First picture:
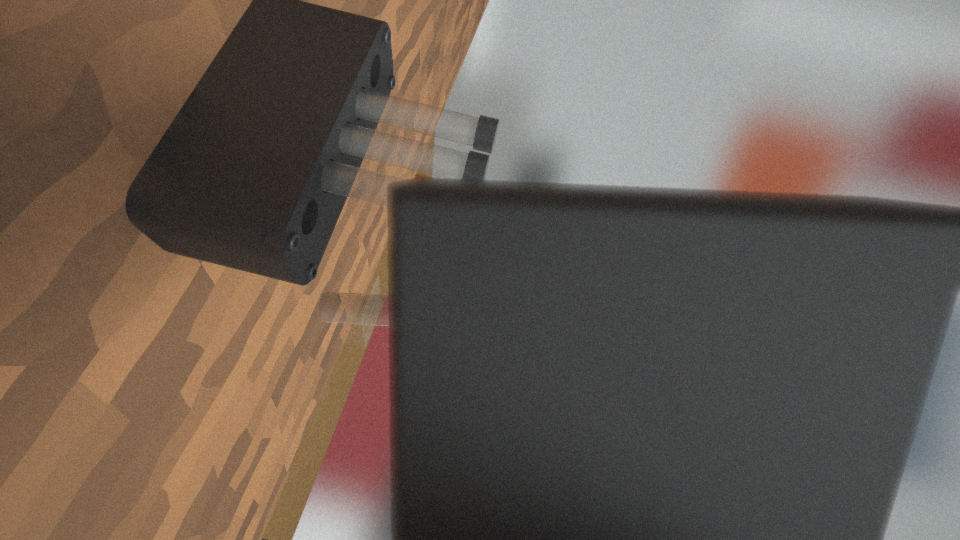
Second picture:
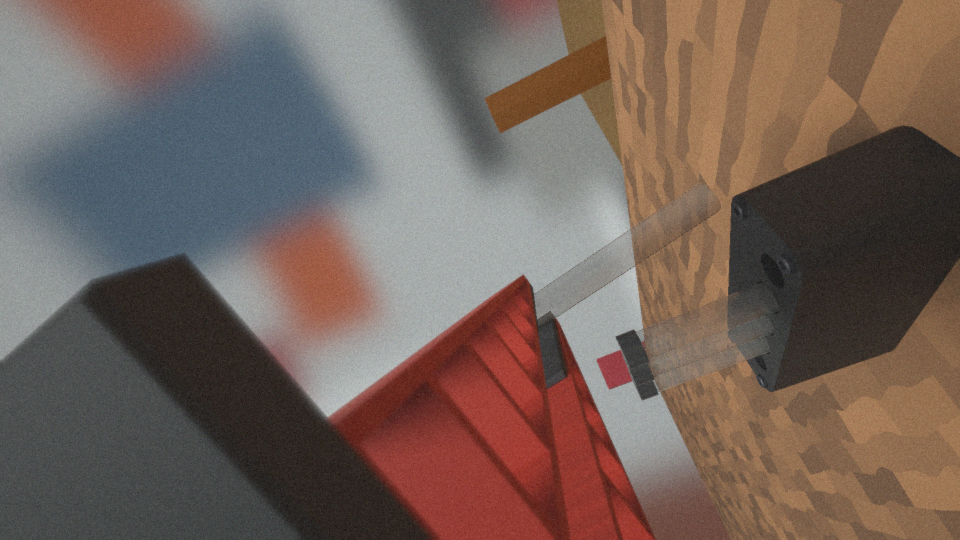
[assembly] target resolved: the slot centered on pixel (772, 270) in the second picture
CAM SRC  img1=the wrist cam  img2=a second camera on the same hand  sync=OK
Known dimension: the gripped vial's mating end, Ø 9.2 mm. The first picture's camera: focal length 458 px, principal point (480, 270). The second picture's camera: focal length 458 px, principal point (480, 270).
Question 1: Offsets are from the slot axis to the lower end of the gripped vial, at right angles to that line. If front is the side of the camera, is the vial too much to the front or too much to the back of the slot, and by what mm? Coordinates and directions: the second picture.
Too much to the front, 7.9 mm.
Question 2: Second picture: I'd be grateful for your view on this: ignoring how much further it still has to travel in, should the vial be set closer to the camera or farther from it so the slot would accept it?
farther
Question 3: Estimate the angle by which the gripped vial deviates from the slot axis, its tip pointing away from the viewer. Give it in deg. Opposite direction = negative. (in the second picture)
-3
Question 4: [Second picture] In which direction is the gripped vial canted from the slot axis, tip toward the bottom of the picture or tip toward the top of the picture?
up
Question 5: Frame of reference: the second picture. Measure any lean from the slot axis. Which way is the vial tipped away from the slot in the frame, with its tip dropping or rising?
rising
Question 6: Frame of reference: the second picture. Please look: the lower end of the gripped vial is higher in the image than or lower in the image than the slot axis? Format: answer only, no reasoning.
higher
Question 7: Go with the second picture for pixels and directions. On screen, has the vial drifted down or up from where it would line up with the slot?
Up
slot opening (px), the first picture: (310, 217)
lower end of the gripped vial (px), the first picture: (324, 306)
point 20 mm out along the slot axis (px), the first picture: (377, 234)
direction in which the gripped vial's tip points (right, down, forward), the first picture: [-1.00, -0.05, 0.07]
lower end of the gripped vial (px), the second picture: (710, 195)
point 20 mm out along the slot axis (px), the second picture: (699, 299)
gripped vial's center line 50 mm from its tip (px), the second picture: (554, 299)
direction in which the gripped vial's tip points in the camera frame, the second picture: [0.80, -0.57, -0.20]
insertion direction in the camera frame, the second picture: [0.90, -0.40, -0.18]
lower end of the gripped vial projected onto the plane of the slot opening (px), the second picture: (740, 183)
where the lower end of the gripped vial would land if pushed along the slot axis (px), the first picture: (299, 300)
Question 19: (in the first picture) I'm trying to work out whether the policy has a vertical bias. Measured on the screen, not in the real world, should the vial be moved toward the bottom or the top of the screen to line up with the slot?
Top
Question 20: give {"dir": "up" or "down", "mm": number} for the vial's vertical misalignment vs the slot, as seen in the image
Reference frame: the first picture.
{"dir": "down", "mm": 24.4}
